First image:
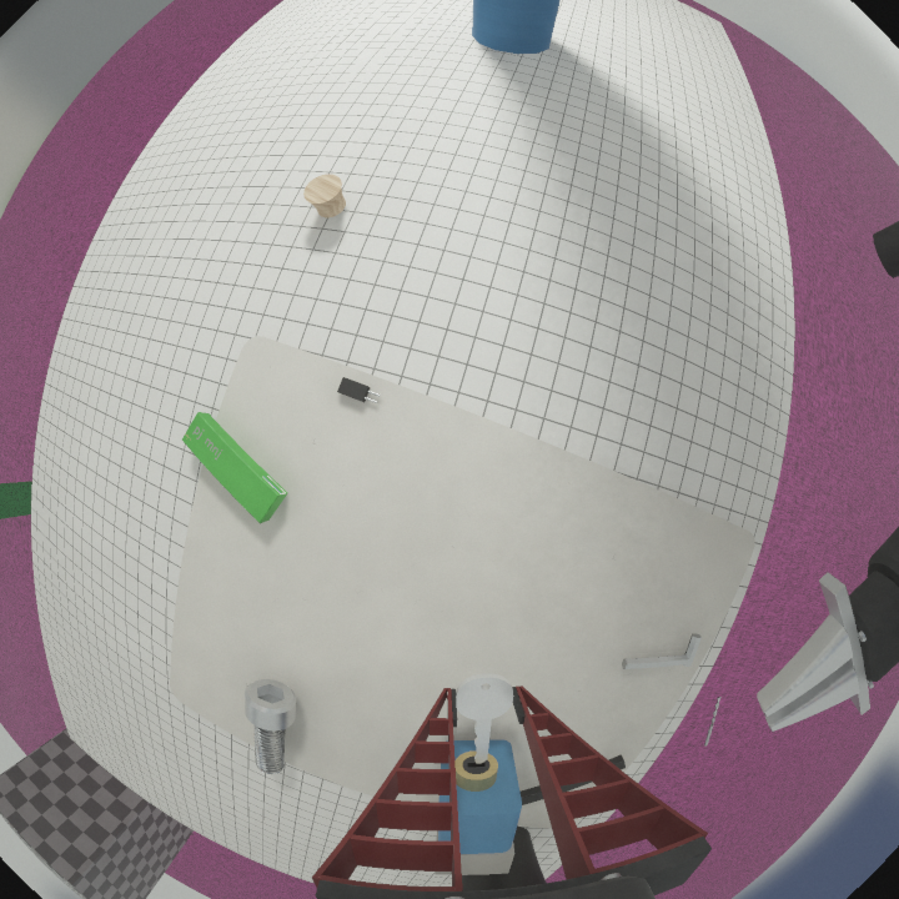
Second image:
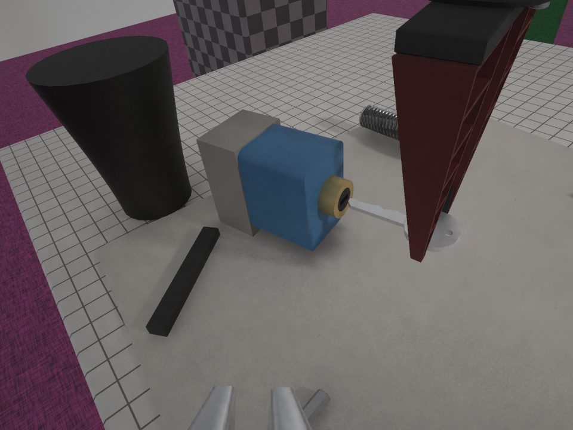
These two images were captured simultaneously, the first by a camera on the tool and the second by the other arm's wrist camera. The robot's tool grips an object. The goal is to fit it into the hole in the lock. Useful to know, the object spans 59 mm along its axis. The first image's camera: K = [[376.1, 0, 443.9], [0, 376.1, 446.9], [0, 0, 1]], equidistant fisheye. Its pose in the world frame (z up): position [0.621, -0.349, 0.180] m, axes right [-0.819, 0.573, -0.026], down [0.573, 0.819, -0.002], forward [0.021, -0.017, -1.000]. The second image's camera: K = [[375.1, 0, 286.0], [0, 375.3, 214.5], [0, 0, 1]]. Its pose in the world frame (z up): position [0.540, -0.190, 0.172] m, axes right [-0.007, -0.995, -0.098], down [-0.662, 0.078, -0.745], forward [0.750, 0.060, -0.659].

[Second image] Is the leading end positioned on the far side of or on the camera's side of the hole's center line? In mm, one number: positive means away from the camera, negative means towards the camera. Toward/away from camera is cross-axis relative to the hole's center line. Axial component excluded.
-1.4

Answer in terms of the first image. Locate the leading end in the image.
[478, 762]

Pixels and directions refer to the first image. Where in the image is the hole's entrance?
[476, 764]

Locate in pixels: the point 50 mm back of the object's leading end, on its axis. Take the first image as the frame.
[484, 690]

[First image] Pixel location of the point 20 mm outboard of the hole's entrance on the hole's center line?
[478, 739]

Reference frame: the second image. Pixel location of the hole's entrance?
[344, 199]

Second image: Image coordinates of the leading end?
[349, 201]

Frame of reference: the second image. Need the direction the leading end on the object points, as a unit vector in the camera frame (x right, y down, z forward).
[-0.81, -0.32, 0.49]

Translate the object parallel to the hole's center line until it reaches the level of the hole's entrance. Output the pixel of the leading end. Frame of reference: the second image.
[343, 199]

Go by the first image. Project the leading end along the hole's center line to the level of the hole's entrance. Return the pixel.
[478, 766]
